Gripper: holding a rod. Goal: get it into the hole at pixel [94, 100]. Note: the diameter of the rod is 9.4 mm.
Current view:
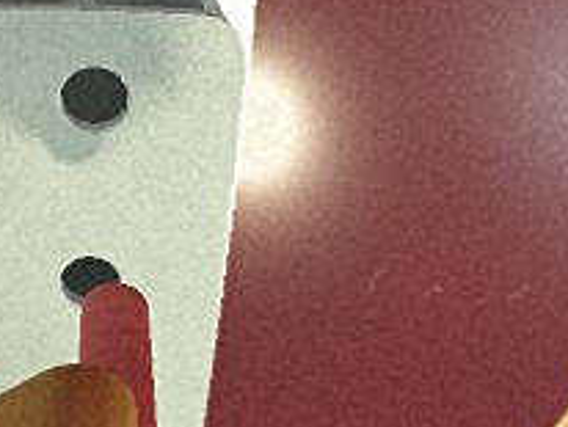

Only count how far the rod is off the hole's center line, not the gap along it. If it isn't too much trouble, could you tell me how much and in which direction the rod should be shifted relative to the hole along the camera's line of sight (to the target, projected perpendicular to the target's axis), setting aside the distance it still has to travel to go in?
19.6 mm toward the camera

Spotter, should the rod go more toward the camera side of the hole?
Yes

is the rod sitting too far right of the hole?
yes

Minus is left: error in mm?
3.6 mm
